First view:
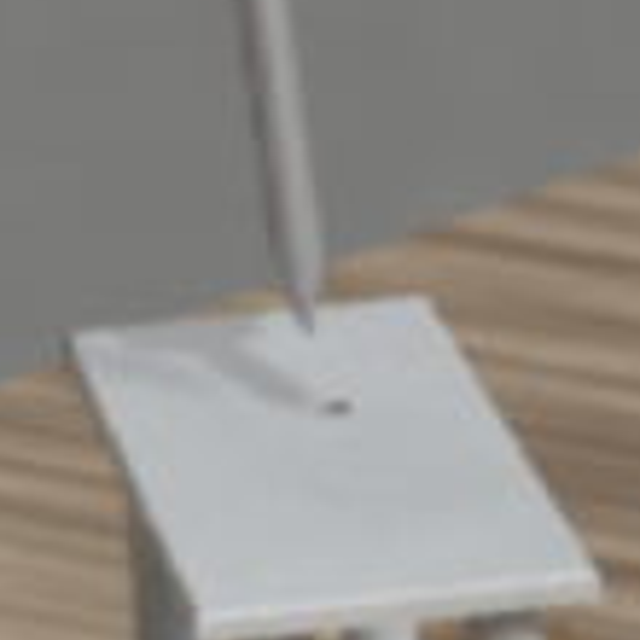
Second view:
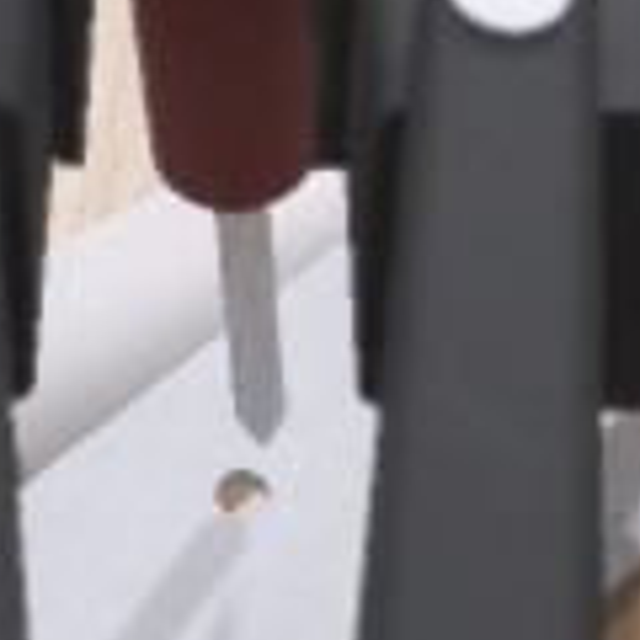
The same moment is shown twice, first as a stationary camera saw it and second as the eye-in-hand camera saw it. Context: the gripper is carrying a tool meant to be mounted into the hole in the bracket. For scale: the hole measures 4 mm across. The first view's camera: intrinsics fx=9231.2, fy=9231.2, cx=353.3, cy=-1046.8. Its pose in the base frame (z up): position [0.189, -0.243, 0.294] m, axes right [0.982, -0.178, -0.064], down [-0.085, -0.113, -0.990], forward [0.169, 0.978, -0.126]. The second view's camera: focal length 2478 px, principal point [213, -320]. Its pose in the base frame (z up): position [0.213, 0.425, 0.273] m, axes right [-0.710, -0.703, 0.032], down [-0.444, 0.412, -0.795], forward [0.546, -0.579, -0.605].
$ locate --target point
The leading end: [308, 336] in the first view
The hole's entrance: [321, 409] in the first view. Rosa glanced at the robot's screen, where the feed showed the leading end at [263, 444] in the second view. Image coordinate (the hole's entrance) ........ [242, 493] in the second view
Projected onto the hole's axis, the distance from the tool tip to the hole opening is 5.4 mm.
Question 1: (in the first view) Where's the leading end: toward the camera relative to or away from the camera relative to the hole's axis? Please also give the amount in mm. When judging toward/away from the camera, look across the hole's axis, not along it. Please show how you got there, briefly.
The first view: leading end at [308, 336], hole at [321, 409]
The second view: leading end at [263, 444], hole at [242, 493]
Let g be the gap along the axis, d the offset away from the first view's camera, and s the offset to the right in the first view
s ≈ -0.5 mm
In the first view it looks 4.8 mm out along the axis: 0.96 g + 0.28 d = 4.8
In the second view it looks 1.2 mm across the axis (right is positive): -0.76 d - 0.64 s = 1.2
Solving: g = 5.3 mm, d = -1.2 mm
Answer: toward, 1.2 mm

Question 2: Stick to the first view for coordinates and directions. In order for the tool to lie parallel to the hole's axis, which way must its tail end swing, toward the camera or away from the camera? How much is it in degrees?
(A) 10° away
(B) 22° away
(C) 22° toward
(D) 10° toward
D

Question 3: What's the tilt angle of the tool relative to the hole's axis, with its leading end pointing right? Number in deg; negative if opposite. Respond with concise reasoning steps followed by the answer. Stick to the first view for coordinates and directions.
Leading end at [308, 336]
20 mm back along its center line: [265, 35]
If it were straight, that would be at [288, 41]
The difference has a component of 22.6 px left
At about 15.14 px/mm, that's 22.6 / 15.14 = 1.5 mm
Its tail end leans asin(1.5 / 20) = 4° that way, so its leading end points right
Answer: 4
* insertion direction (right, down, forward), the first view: [0.06, 0.99, 0.13]
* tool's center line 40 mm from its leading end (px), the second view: [233, 123]
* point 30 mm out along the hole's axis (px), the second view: [261, 212]
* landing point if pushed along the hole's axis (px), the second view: [260, 490]
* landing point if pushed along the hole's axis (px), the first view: [313, 415]

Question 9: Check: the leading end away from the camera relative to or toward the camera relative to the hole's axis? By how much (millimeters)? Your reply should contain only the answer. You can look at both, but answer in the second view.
away, 0.4 mm
